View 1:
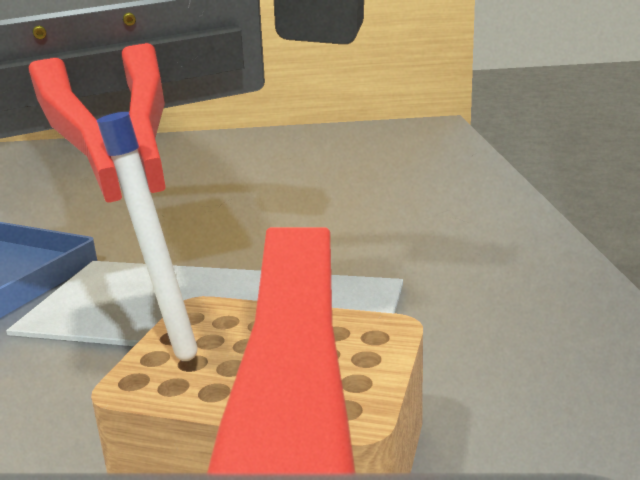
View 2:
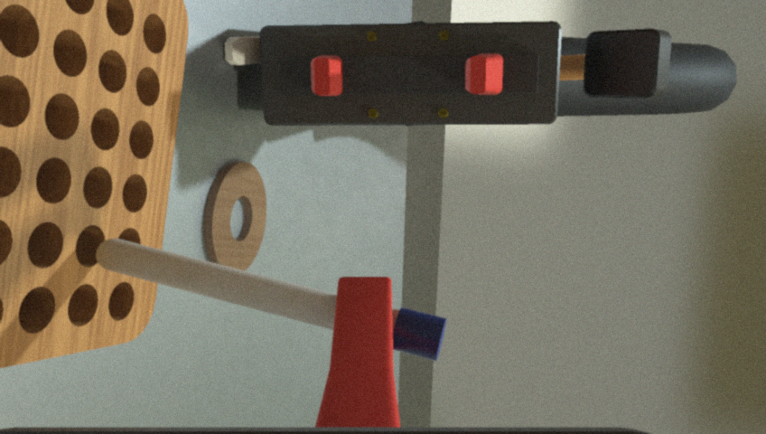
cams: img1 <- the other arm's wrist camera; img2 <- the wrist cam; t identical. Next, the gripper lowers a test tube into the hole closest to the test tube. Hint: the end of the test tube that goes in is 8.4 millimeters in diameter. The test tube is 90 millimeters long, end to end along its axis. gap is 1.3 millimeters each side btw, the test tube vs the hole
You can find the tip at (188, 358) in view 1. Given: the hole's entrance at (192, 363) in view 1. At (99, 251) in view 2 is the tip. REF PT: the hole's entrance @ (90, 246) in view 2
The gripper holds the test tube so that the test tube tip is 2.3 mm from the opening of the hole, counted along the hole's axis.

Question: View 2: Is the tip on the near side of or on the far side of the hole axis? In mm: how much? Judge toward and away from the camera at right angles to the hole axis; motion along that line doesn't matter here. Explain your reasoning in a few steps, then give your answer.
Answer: View 2: tip at (99, 251), hole at (90, 246)
View 1: tip at (188, 358), hole at (192, 363)
Let g be the gap along the axis, d the offset away from view 2's camera, and s the offset downward in view 2
s ≈ 0.9 mm
In view 2 it looks 2.3 mm out along the axis: 0.78 g + 0.63 d = 2.3
In view 1 it looks 1.9 mm out along the axis: 0.85 g - 0.43 d + 0.29 s = 1.9
Solving: g = 2.3 mm, d = 0.8 mm
Answer: 0.8 mm to the far side

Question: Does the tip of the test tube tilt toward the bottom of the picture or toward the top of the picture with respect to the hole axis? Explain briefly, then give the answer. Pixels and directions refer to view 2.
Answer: Tip at (99, 251)
50 mm back along its center line: (280, 297)
If it were straight, that would be at (278, 274)
The difference has a component of 23.5 px toward the bottom of the picture
At about 4.2 px/mm, that's 23.5 / 4.2 = 5.6 mm
Its tail end leans asin(5.6 / 50) = 6° that way, so its tip points toward the top of the picture
Answer: Up

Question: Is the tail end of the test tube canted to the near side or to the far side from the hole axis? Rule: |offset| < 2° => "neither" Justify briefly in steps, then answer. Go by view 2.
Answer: If it were straight, the test tube would be seen about 52° from end-on
It's seen about 57° from end-on
Its tail end leans 57 - 52 = 5° to the far side, so its tip points to the near side
Answer: Far side

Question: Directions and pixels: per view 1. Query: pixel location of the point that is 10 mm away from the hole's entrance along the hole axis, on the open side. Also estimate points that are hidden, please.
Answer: (189, 339)

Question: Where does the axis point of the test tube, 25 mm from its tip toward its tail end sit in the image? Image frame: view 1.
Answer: (170, 299)

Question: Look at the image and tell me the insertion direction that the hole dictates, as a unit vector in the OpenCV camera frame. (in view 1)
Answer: [0.05, 0.92, 0.39]

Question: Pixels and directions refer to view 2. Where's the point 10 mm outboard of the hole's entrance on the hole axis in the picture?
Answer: (124, 250)

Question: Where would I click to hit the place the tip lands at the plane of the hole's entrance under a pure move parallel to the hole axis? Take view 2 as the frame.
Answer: (92, 250)

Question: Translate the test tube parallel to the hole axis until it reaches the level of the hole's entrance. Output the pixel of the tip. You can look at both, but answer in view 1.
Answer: (189, 364)

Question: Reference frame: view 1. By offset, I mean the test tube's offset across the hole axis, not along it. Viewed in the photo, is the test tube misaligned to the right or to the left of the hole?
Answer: Left

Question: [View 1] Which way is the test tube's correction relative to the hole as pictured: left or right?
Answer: Right
